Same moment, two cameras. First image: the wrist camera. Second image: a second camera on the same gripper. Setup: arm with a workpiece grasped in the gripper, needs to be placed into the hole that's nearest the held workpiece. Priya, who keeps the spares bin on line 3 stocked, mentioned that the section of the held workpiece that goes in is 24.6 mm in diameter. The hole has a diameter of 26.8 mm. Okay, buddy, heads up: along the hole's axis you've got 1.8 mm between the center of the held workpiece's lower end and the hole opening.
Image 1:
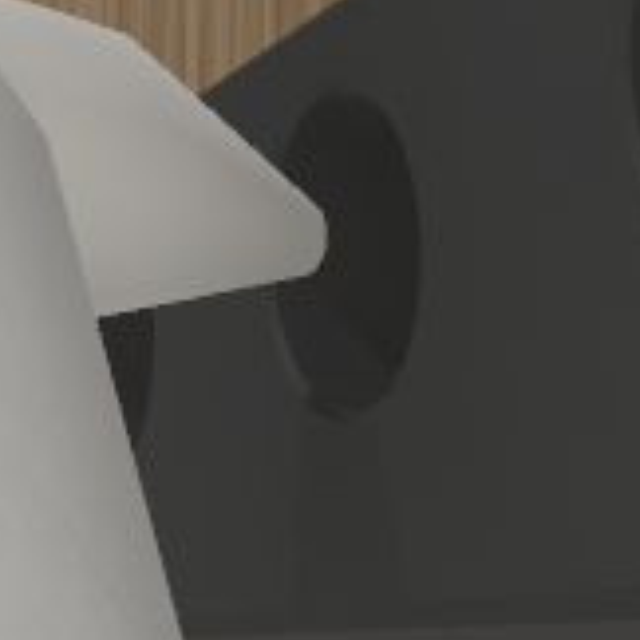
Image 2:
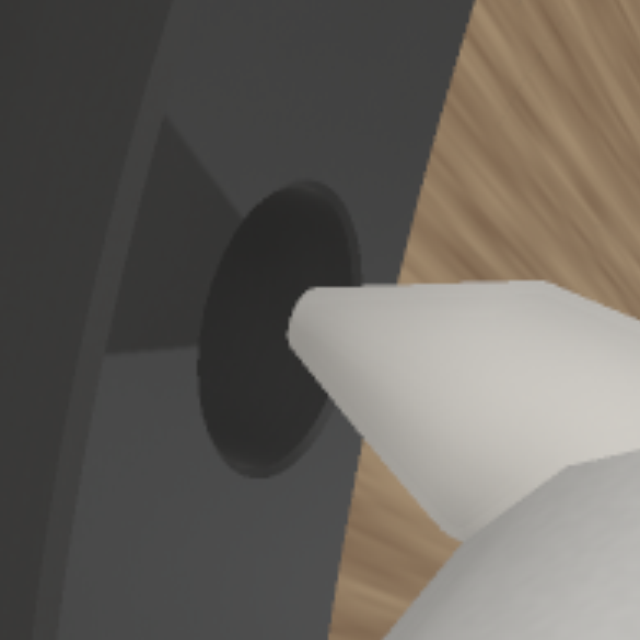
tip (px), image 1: (305, 238)
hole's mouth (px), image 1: (333, 243)
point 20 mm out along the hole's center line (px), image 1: (118, 207)
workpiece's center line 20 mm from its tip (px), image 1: (107, 177)
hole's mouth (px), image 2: (285, 330)
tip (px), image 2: (305, 318)
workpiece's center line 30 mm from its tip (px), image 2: (574, 442)
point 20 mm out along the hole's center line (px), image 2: (460, 379)
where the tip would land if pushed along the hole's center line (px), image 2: (291, 314)
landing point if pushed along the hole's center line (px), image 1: (324, 242)

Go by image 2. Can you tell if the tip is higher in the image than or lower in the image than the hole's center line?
higher

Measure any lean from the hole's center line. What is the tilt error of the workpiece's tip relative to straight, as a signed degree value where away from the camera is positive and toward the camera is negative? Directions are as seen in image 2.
-4°

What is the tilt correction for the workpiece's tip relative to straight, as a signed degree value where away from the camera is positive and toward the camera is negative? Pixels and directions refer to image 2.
+4°

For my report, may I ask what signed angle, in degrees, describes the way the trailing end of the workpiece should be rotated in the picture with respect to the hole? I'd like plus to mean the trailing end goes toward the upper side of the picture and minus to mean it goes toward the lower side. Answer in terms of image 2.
+8°

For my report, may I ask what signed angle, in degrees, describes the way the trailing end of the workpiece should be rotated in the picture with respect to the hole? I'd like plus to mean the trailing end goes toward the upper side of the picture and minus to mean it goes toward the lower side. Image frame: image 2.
+8°

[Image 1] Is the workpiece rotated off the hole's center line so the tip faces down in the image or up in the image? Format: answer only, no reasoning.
down

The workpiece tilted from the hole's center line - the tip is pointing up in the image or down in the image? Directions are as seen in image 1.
down
